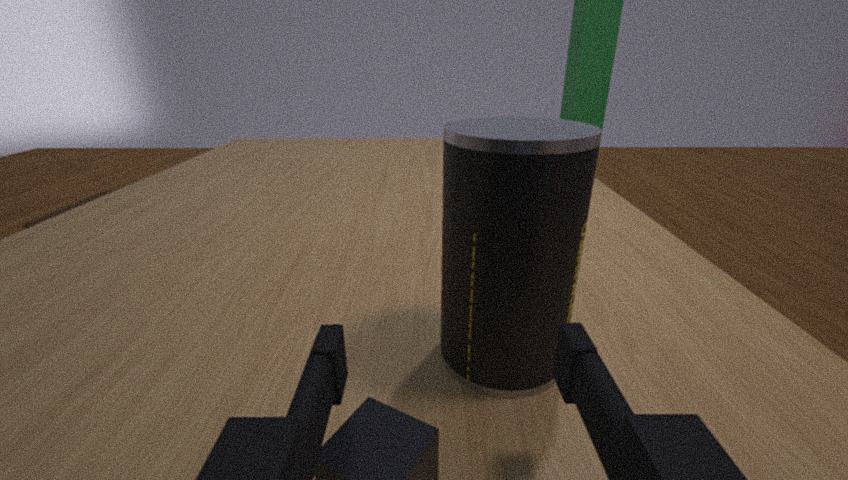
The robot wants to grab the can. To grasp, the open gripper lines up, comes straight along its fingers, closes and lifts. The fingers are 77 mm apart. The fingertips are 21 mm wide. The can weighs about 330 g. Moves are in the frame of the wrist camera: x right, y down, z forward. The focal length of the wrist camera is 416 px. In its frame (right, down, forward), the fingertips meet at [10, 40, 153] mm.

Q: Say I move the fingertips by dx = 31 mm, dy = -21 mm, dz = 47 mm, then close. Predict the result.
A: It's held firmly, and lifts cleanly.

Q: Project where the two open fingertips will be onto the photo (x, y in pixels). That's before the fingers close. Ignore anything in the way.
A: [429, 280] and [589, 279]
